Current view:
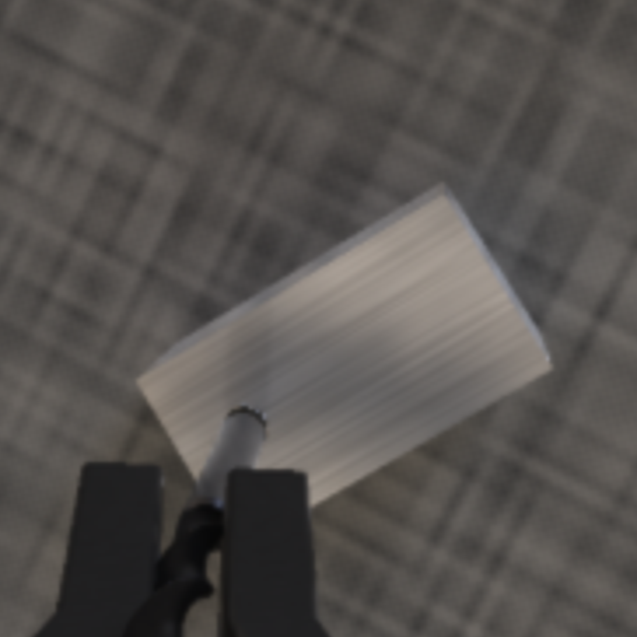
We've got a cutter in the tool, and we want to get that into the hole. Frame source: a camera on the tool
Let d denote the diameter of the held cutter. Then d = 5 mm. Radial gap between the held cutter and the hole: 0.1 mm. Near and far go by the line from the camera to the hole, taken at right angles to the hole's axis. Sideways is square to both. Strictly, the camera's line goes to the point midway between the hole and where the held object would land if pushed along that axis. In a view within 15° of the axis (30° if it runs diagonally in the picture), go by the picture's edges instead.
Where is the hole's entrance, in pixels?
(244, 429)

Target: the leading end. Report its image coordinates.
(243, 433)

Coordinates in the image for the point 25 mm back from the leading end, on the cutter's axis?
(217, 498)

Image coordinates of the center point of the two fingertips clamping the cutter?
(191, 533)

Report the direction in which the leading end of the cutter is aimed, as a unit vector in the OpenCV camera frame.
[0.10, 0.01, 0.99]

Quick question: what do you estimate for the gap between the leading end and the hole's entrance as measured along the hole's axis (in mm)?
1

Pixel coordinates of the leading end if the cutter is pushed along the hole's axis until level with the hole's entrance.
(245, 430)

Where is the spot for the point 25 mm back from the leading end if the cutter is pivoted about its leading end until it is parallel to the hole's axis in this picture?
(200, 506)

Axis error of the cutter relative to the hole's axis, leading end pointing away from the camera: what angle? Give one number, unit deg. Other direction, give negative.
+3

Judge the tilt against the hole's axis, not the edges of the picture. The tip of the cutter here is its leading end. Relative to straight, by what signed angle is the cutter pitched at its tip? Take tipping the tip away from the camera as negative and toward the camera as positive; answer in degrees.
-3°

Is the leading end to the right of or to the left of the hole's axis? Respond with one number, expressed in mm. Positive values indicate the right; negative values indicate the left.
0

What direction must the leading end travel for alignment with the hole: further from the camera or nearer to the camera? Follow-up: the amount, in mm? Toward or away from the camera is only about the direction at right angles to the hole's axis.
0 mm

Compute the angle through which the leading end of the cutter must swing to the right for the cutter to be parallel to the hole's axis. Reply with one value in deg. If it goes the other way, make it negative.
+2
